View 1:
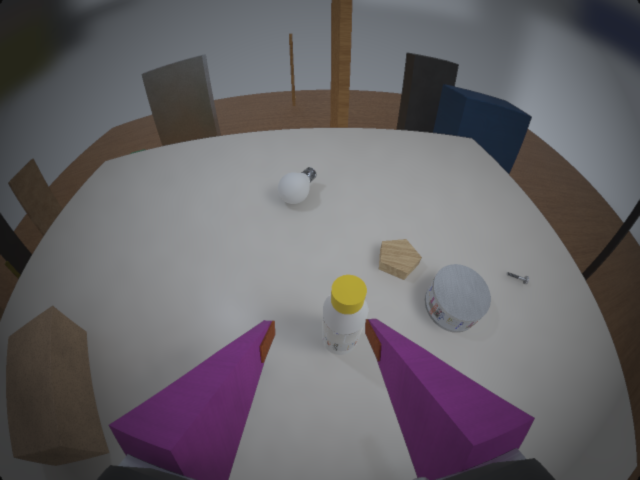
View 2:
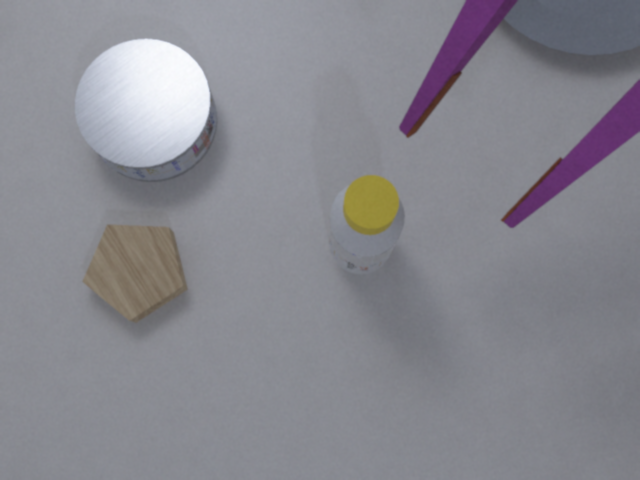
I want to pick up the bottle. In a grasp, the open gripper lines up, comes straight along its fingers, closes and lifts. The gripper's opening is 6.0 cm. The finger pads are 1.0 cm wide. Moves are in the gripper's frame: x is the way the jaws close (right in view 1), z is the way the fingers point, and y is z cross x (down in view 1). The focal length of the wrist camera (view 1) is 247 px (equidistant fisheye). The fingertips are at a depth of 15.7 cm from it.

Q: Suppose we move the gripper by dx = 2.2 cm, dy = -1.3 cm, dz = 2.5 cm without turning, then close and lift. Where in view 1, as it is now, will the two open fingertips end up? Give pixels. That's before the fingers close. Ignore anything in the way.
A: (308, 299) and (387, 296)

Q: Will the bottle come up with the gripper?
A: No.
